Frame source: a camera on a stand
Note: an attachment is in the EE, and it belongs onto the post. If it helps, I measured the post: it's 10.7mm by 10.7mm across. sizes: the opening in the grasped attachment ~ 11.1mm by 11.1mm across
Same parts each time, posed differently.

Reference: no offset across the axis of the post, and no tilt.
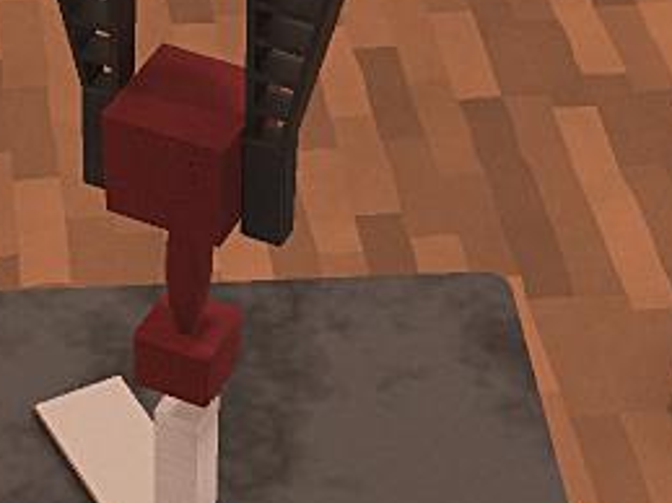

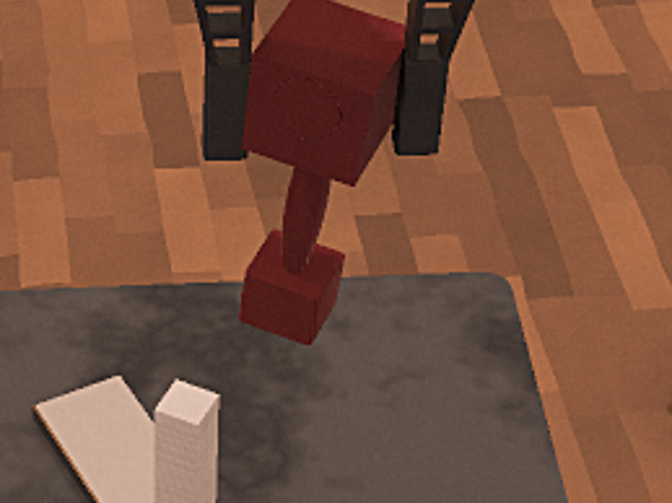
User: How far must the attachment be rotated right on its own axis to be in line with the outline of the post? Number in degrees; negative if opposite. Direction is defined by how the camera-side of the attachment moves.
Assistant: -4
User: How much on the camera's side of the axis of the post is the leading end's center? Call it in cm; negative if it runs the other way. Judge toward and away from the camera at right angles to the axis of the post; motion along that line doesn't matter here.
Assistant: -2.30
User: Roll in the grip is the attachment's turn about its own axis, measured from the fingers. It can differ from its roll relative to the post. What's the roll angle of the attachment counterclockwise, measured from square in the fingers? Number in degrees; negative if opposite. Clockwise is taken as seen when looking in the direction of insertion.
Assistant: -28
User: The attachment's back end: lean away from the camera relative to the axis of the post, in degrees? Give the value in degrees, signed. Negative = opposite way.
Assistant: 1
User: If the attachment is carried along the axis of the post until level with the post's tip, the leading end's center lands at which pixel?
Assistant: (286, 334)
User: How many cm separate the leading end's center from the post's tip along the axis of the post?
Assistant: 0.75 cm
